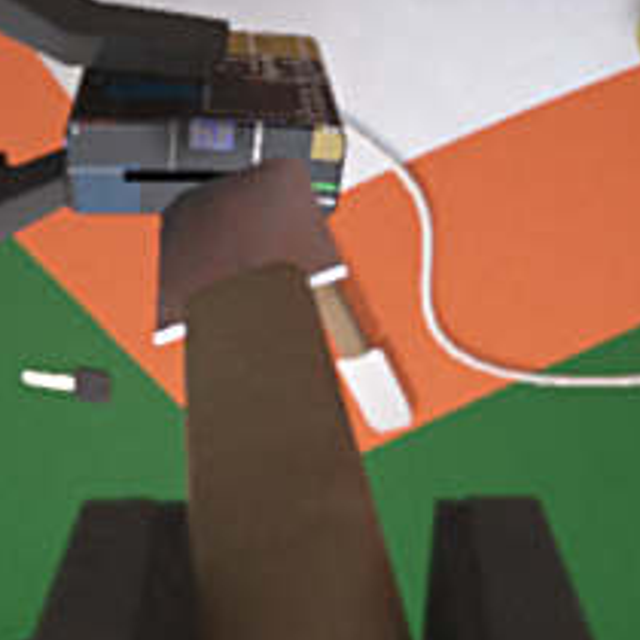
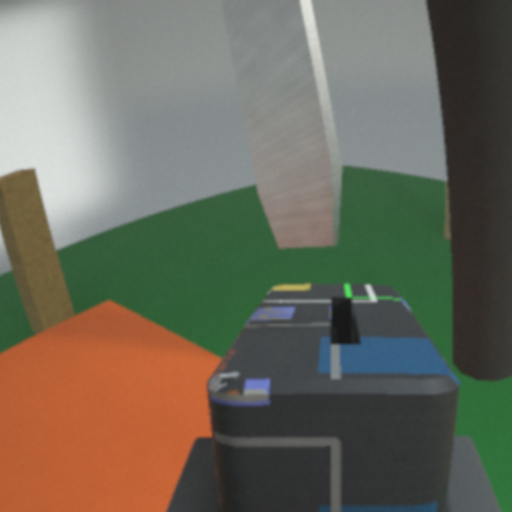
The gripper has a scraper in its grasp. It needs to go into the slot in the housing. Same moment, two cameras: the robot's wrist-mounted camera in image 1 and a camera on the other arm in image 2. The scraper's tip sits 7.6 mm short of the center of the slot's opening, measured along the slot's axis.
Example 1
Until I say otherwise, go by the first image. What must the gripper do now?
Tilt the scraper's tail end 10° away from the camera, pivoting on its tip. Twist it 24° clockwise, as seen from its tail end. Move the scraper 6 mm left and 4 mm away from the camera. Then push it straight in.
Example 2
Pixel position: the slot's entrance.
(197, 176)
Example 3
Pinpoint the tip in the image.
(229, 174)
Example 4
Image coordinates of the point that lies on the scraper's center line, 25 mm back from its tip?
(237, 225)
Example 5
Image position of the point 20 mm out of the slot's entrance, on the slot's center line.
(197, 231)
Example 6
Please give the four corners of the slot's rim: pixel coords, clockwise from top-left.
(123, 168), (272, 172), (271, 185), (123, 182)
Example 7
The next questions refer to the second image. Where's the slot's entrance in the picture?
(343, 315)
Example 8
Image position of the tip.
(304, 246)
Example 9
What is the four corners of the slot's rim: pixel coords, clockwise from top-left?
(330, 296), (351, 296), (361, 344), (329, 344)
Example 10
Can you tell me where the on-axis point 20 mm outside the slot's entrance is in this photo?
(344, 139)
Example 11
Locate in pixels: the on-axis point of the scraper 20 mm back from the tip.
(275, 88)
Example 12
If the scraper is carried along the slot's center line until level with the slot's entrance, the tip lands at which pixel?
(305, 307)
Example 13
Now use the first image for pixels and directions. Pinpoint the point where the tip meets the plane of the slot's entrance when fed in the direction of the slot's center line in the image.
(228, 155)
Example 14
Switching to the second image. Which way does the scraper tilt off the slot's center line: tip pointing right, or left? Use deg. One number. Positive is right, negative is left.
10
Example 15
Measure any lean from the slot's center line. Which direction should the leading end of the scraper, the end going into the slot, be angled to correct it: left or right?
left
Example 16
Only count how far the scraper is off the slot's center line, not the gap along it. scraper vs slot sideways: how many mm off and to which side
4 mm, left
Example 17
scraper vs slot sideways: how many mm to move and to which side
4 mm, right
